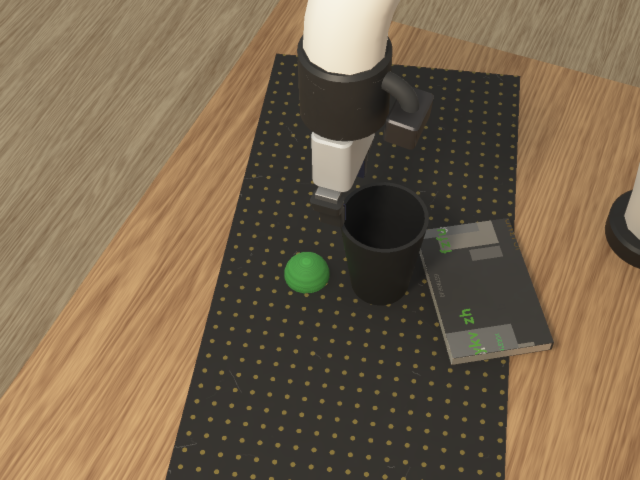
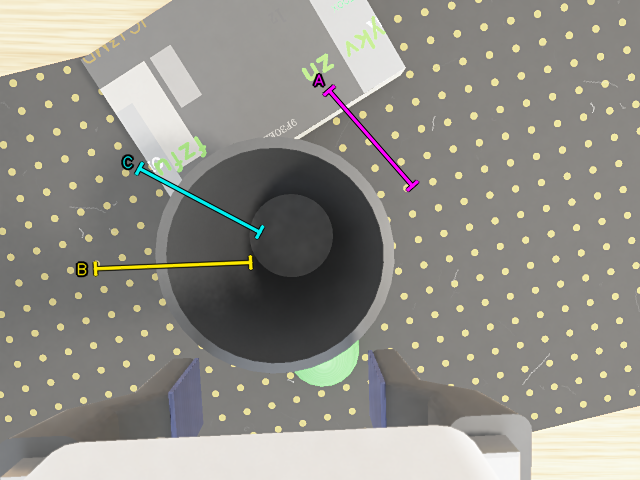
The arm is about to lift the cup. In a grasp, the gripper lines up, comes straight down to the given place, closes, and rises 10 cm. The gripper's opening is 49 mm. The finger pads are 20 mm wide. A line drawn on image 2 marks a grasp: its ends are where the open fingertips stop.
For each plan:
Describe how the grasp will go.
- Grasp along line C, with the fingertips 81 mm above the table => It's held firmly, and lifts cleanly.
